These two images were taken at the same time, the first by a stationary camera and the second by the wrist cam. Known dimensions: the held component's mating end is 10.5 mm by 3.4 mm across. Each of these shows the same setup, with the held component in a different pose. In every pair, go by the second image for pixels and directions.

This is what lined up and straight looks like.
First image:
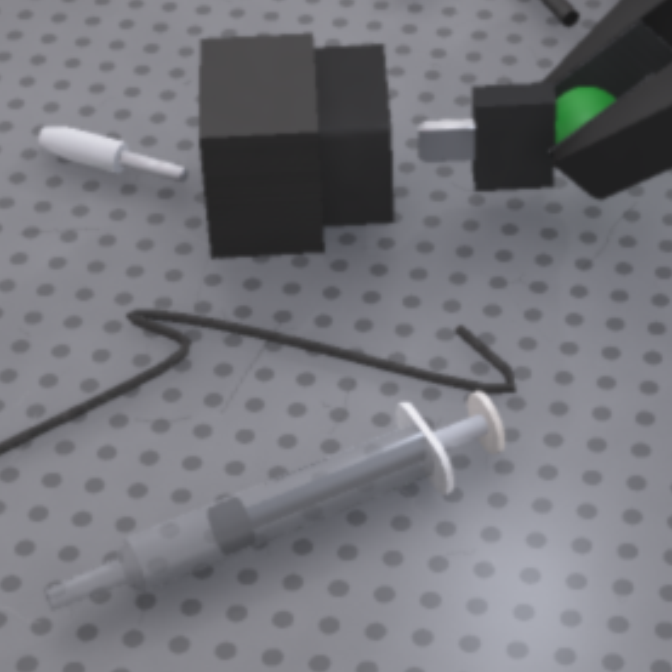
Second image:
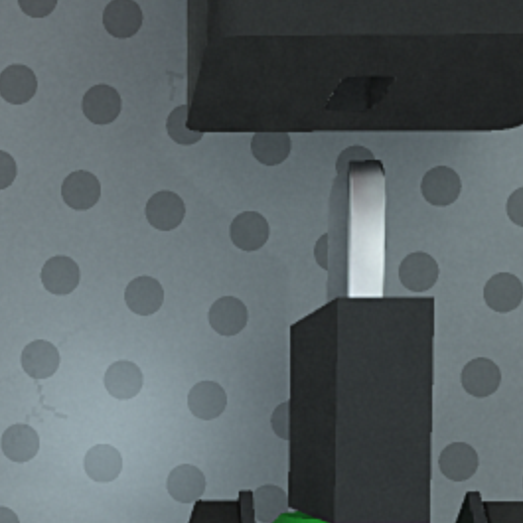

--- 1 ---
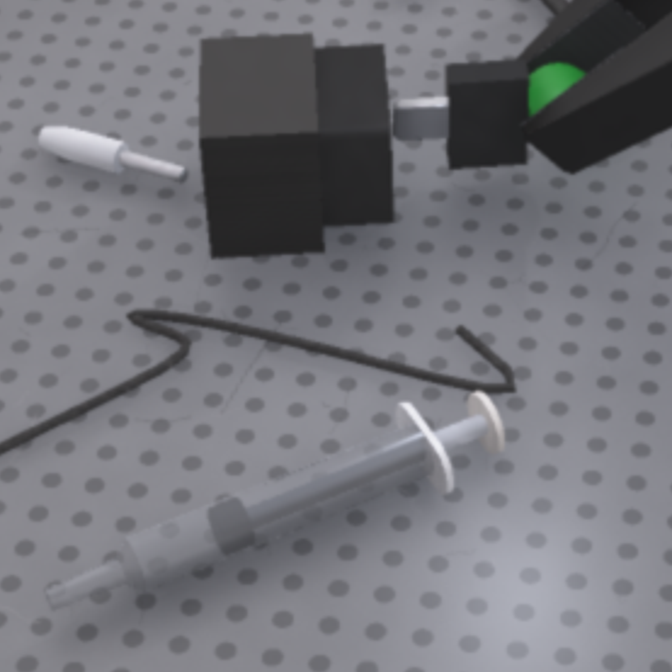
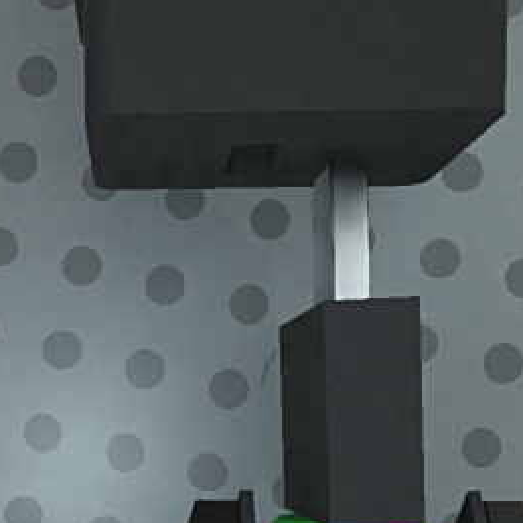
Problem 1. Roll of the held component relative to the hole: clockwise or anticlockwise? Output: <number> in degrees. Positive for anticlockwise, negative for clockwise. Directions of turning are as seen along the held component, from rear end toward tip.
-1
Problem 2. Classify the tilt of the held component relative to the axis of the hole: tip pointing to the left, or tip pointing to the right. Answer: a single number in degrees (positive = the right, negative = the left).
-2
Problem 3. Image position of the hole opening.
(253, 159)
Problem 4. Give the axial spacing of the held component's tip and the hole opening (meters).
0.001 m

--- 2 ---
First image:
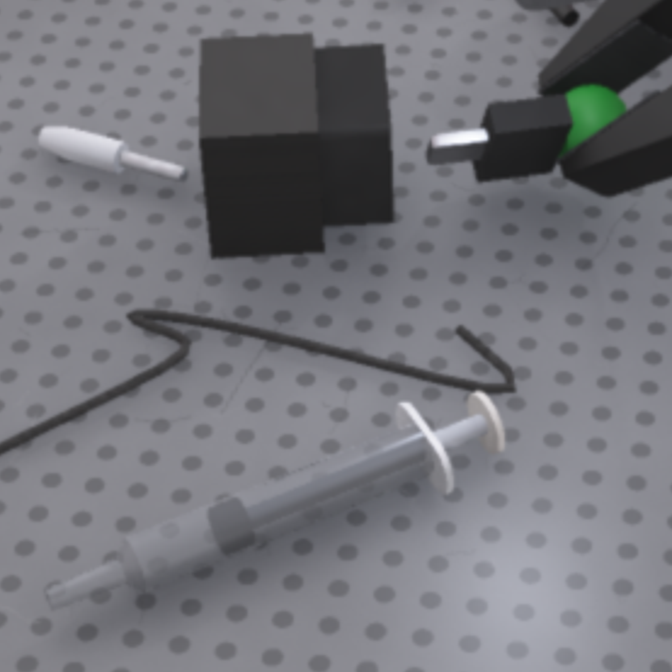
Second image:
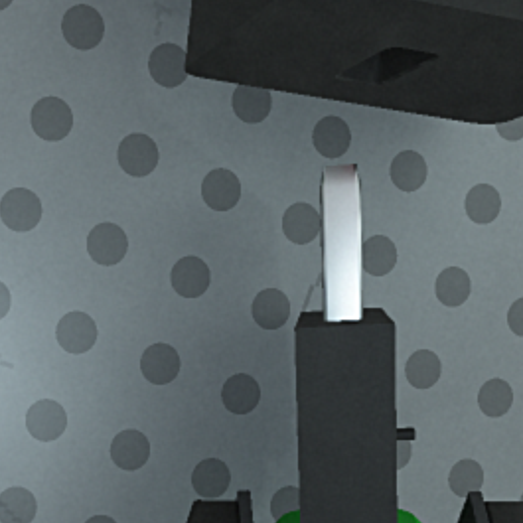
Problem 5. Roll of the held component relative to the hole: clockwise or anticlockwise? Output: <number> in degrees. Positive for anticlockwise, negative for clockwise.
24
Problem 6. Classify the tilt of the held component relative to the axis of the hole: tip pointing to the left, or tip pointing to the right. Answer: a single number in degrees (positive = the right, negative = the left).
-8
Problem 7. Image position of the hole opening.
(385, 67)
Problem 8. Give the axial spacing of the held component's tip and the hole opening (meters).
0.009 m
